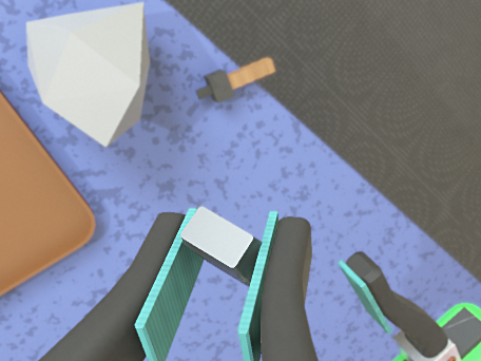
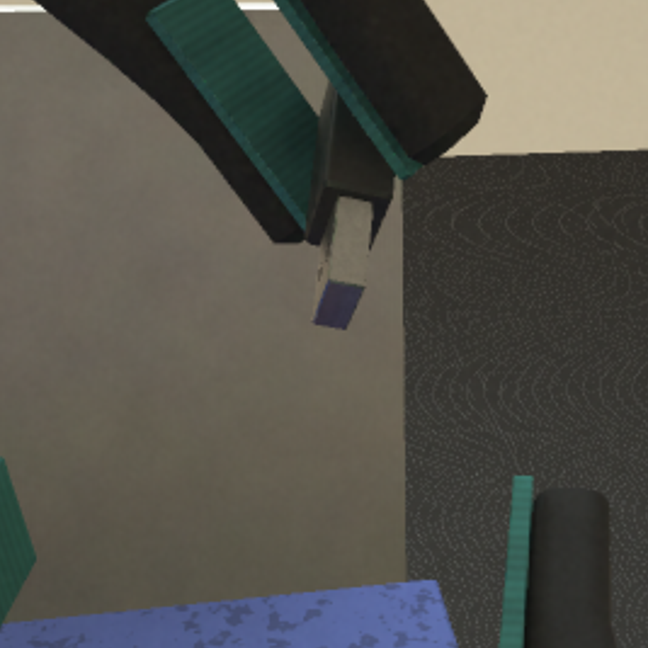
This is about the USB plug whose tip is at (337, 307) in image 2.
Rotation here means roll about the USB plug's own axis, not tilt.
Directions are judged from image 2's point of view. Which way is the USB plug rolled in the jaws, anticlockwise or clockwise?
anticlockwise
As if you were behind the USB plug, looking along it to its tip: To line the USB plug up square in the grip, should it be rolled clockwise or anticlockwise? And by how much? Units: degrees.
anticlockwise, 28°
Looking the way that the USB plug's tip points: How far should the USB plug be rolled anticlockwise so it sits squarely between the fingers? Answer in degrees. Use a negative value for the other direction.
+28
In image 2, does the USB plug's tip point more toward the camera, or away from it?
toward
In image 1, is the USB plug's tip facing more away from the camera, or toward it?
away
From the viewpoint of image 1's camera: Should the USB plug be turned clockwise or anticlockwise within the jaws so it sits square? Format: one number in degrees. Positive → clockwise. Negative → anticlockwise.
-28
